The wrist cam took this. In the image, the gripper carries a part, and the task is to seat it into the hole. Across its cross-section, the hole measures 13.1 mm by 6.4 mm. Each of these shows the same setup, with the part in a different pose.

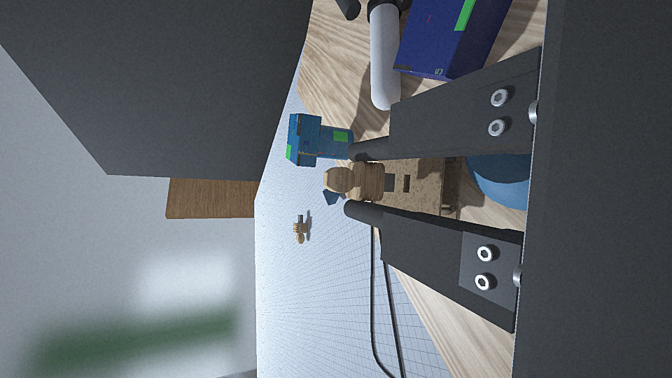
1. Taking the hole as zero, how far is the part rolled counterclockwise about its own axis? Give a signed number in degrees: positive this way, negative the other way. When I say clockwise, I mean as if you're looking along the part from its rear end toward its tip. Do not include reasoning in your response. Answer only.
0

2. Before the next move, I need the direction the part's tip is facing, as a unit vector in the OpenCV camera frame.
[0.91, 0.03, 0.42]

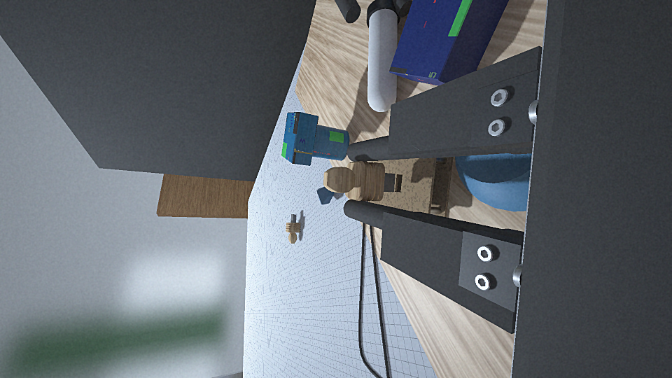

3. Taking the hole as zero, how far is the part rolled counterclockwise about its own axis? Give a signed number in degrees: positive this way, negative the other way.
0

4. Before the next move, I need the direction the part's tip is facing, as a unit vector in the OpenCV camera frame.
[0.91, 0.03, 0.42]

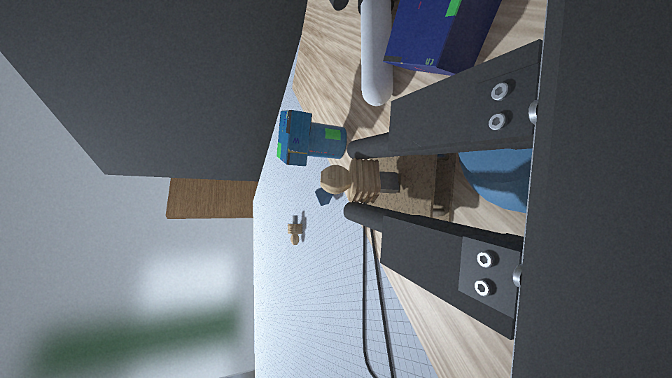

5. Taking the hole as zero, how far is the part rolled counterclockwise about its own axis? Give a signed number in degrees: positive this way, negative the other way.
28

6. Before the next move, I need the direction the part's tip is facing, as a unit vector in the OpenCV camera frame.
[0.99, 0.05, 0.11]

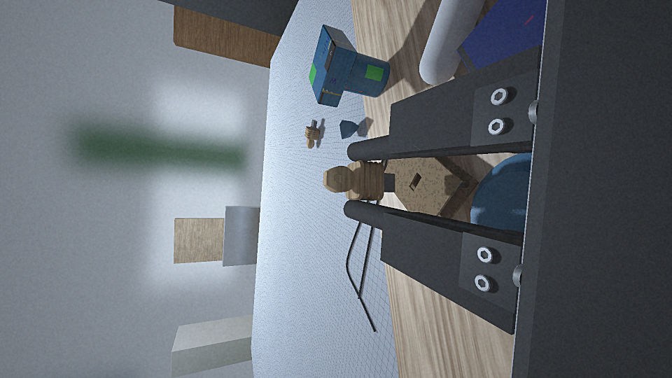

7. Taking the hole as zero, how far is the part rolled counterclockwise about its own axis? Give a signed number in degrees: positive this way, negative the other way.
41

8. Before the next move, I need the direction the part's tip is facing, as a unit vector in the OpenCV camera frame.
[0.92, 0.05, 0.40]

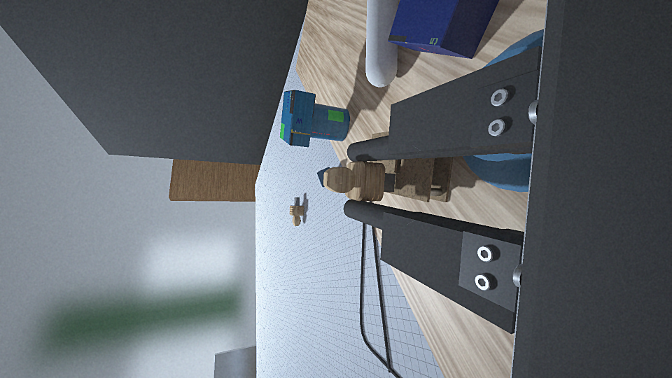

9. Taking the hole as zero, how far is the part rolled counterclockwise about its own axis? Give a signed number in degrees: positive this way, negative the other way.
3

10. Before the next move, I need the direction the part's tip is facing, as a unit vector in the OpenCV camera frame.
[0.91, 0.03, 0.42]

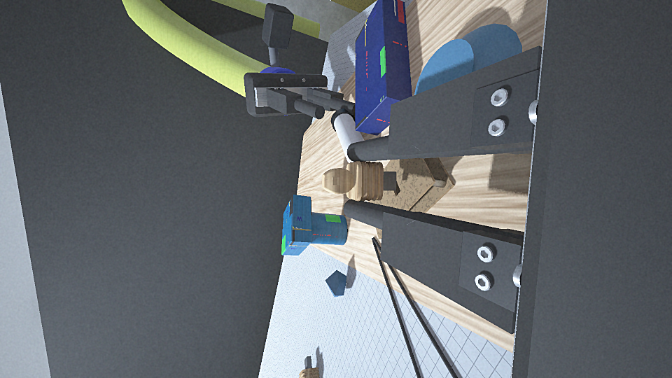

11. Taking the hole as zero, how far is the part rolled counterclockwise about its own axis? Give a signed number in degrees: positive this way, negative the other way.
-43

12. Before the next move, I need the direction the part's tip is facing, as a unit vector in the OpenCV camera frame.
[0.95, -0.01, 0.32]

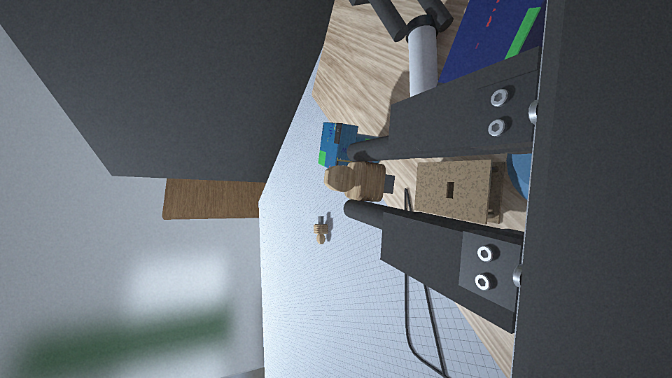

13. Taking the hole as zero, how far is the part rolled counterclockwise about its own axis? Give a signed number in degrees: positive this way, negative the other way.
0

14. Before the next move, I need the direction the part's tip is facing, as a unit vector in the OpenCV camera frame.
[0.89, 0.08, 0.44]

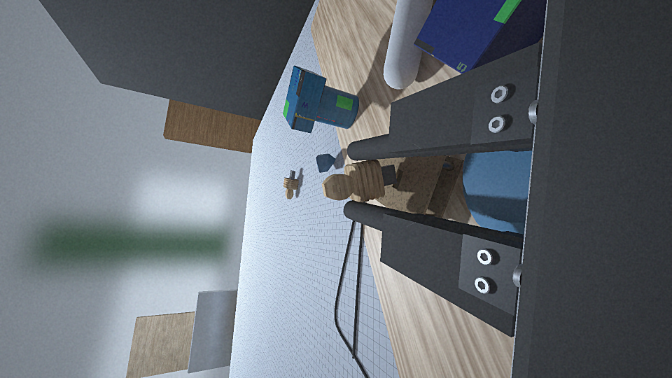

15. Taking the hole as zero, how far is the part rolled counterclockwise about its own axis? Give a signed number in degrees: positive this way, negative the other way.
15

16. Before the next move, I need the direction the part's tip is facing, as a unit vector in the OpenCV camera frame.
[0.93, -0.22, 0.30]
